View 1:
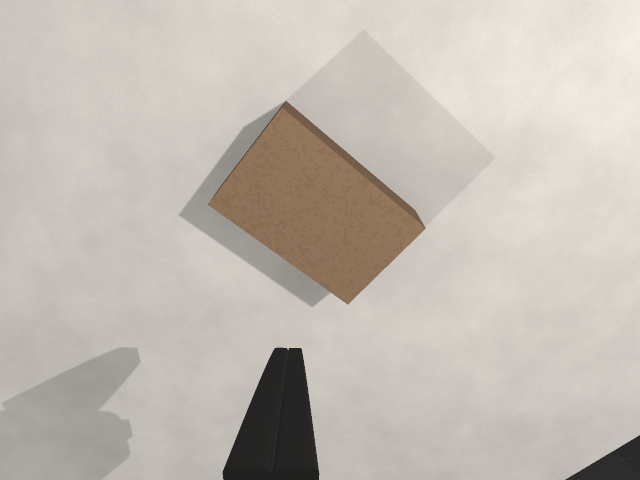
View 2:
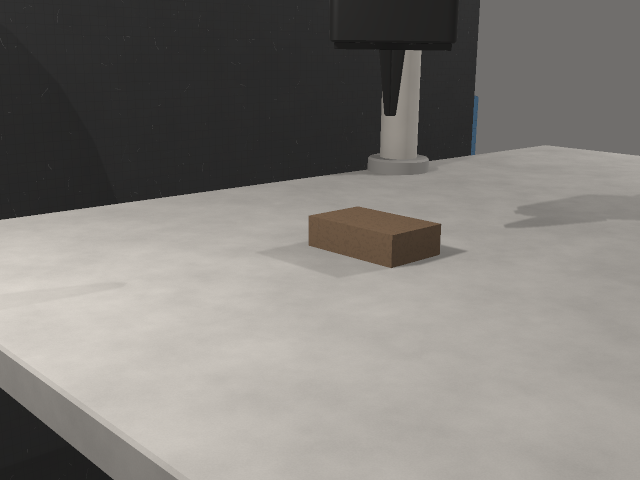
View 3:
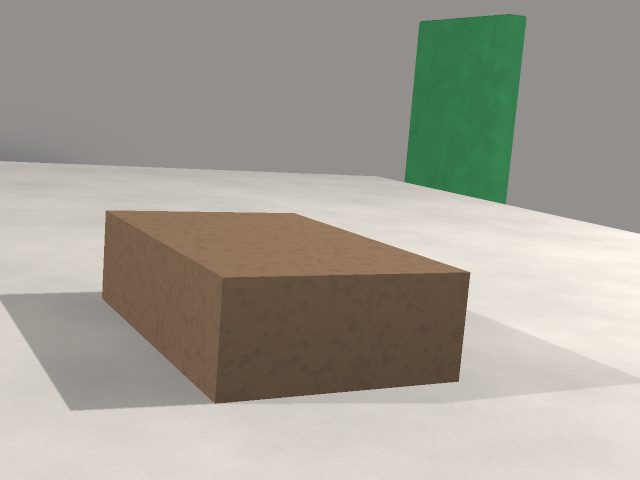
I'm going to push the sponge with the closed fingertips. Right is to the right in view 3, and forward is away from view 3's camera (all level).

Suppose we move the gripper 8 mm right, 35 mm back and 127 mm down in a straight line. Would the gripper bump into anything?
Yes.
